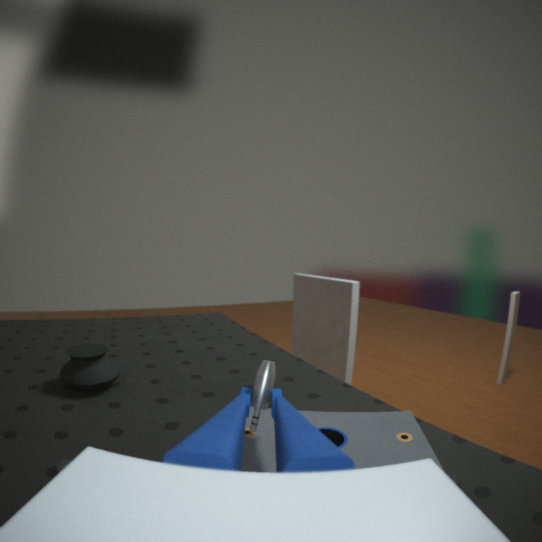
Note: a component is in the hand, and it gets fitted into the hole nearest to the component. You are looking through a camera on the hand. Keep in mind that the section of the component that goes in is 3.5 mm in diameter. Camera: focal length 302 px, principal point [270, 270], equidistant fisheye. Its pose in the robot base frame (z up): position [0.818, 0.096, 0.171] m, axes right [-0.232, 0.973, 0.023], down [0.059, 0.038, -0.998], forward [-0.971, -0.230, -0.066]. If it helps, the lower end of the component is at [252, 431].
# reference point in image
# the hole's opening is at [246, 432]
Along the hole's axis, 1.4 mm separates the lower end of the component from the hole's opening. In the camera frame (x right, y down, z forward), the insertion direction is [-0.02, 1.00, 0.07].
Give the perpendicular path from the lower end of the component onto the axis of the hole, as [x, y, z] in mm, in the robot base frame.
[0.1, -3.2, 0.0]

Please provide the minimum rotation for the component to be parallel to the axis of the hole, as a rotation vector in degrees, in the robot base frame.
[8, 19, 0]

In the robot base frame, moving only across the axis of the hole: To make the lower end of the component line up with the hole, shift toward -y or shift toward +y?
-y

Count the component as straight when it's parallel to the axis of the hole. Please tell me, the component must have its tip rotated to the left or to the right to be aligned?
To the right.

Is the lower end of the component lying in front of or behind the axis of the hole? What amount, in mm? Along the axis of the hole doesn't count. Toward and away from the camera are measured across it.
In front, 1 mm

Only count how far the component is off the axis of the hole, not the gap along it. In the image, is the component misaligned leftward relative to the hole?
No

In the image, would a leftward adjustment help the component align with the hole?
Yes

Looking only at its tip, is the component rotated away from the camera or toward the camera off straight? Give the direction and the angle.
Toward the camera, 16°

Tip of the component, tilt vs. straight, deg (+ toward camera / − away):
16°

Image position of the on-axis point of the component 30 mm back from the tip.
[265, 377]

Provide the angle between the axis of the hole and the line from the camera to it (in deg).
56 degrees

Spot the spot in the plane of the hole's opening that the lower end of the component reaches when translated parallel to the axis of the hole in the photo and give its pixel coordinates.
[252, 433]
